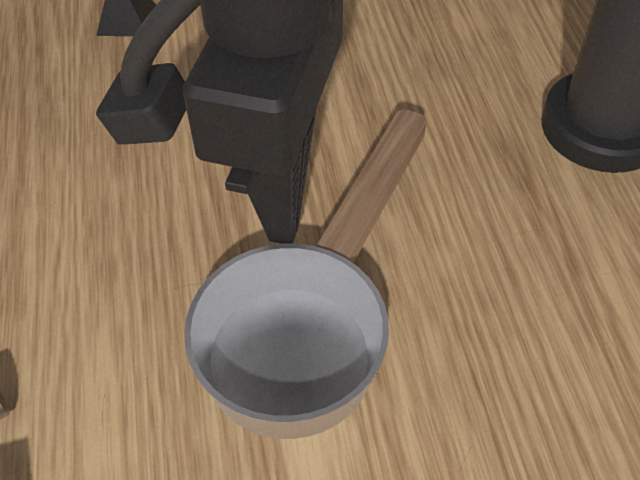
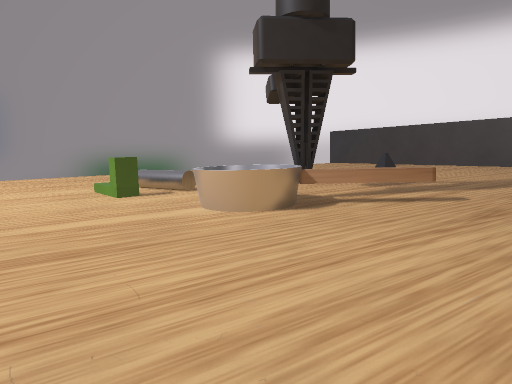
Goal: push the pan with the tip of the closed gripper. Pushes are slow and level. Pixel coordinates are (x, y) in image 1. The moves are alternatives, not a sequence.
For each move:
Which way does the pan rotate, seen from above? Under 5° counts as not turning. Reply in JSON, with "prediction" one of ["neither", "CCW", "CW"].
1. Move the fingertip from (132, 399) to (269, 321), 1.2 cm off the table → {"prediction": "CW"}
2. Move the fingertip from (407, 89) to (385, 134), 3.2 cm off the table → {"prediction": "neither"}
